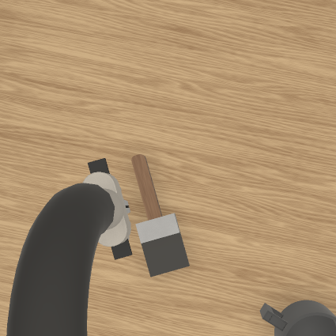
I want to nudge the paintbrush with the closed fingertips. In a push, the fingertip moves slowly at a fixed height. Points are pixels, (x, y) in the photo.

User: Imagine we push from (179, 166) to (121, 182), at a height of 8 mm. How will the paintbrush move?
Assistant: It slides, and turns counterclockwise by about 25° (seen from above).
